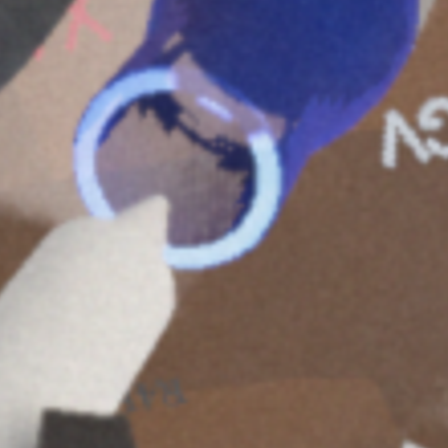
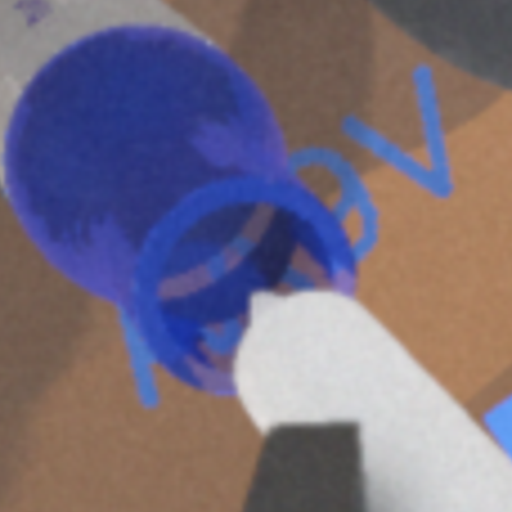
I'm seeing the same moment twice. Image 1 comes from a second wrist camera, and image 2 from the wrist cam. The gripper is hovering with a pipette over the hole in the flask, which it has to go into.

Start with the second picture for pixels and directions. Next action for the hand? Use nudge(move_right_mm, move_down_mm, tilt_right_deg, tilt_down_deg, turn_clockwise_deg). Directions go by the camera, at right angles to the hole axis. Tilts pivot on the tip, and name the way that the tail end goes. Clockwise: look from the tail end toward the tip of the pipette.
nudge(0.3, 0.7, 0, 0, 0)
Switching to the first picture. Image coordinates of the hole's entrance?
[175, 170]
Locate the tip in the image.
[158, 204]
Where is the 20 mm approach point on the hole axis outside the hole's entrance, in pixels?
[118, 251]
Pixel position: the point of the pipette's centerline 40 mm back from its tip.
[22, 400]
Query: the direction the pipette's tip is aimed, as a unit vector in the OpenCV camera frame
[0.31, -0.31, 0.90]
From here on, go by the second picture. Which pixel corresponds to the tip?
[260, 303]
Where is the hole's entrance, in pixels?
[247, 288]
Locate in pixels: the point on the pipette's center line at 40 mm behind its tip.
[383, 453]
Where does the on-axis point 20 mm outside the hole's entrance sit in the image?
[298, 352]
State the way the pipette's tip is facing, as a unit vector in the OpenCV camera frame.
[-0.35, -0.25, 0.90]
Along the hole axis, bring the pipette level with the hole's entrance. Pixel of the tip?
[243, 282]
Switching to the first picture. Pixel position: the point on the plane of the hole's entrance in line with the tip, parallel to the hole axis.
[177, 177]
